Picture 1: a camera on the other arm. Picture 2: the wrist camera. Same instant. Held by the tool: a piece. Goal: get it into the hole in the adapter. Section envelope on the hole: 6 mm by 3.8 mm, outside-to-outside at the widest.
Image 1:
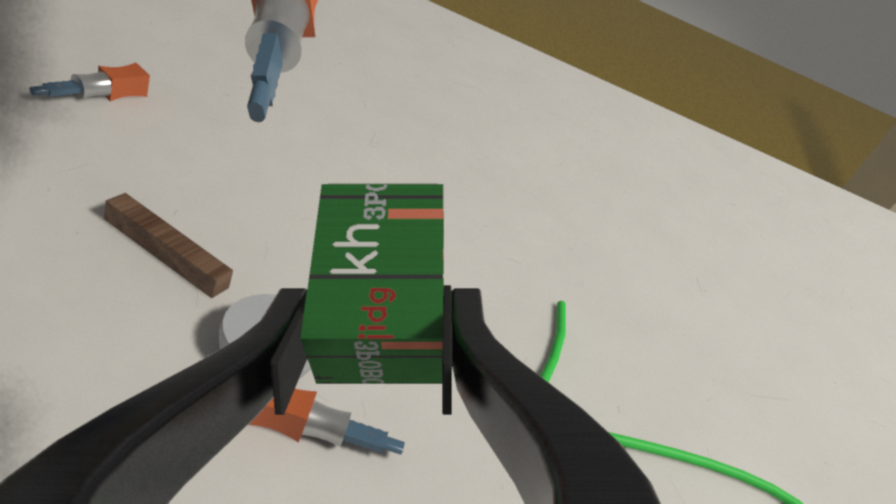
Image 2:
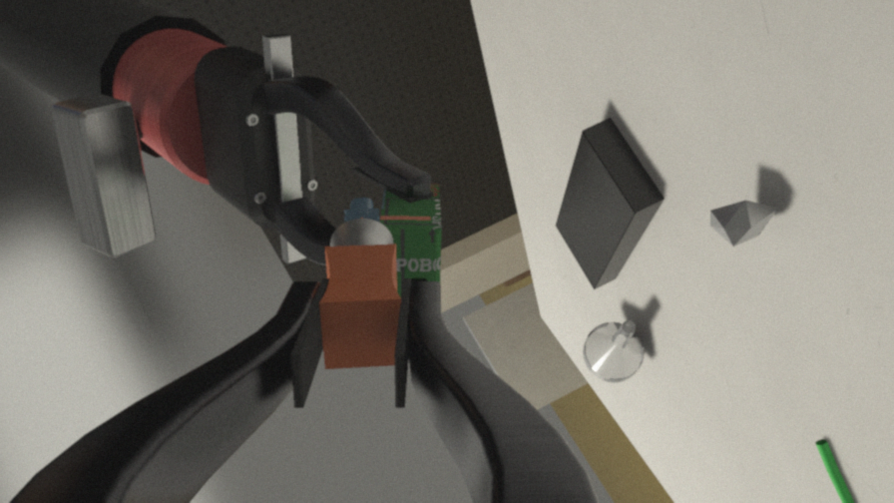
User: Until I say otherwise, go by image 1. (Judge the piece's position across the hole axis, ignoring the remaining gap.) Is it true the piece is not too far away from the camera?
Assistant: Yes
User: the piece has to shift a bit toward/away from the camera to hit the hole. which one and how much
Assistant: away, 8 mm
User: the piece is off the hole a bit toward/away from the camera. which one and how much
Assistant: toward, 8 mm
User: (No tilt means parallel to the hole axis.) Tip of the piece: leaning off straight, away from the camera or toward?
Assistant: Toward
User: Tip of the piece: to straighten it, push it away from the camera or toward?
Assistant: Away
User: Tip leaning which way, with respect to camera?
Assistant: Toward the camera.
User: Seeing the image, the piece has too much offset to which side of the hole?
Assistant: The left
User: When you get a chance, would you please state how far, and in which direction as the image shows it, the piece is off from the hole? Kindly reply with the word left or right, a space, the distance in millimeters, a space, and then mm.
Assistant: left 35 mm
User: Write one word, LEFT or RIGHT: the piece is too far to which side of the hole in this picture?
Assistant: LEFT
